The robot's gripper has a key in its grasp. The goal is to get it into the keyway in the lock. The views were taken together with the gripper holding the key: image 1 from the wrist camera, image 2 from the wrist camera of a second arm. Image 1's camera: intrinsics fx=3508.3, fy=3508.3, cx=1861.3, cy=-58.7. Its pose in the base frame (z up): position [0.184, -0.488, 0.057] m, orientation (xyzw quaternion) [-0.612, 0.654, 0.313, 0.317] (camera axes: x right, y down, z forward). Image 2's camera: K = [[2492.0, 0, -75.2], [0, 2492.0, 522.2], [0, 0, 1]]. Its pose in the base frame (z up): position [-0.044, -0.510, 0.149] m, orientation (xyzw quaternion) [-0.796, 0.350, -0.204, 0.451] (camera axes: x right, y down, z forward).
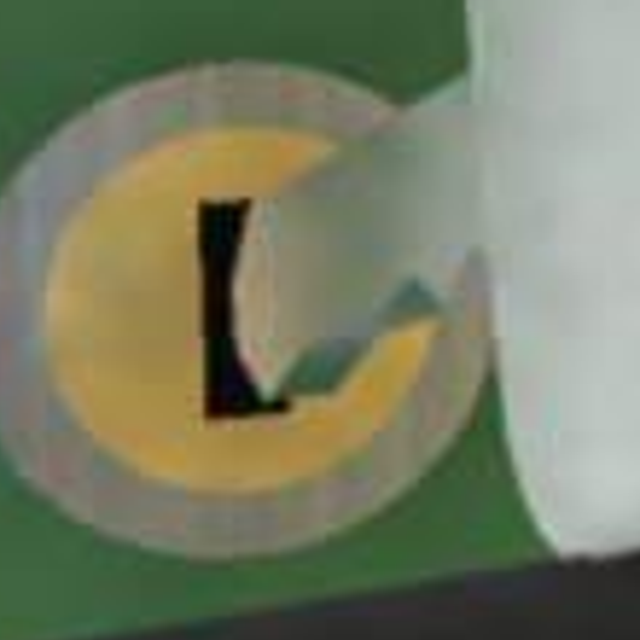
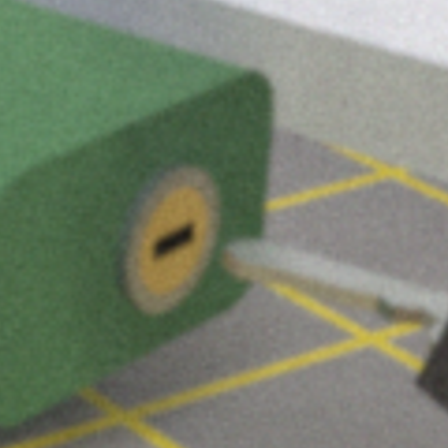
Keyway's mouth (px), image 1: (244, 308)
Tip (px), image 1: (269, 316)
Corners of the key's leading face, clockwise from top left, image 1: (233, 287), (299, 283), (304, 344), (237, 350)
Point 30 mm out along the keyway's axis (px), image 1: (482, 337)
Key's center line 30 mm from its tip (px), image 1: (562, 171)
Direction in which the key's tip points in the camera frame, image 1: [-0.62, 0.22, 0.76]
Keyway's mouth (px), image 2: (173, 241)
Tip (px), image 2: (227, 252)
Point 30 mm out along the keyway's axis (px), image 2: (387, 317)
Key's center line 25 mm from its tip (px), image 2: (426, 312)
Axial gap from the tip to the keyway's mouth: 8 mm
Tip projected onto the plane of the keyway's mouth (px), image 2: (174, 234)
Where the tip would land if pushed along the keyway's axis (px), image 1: (217, 310)

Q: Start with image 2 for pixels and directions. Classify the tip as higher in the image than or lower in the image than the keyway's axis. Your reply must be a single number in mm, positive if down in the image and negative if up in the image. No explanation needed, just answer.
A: -1

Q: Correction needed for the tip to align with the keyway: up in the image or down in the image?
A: Down

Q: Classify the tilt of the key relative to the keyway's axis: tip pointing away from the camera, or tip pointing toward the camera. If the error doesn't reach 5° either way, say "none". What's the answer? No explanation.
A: Toward

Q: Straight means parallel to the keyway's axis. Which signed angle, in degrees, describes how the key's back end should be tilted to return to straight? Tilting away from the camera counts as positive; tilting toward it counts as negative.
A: -9.2°

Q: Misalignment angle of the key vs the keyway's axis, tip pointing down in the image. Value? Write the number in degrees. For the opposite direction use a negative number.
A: 2.5

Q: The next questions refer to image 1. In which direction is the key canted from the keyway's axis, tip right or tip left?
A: Left
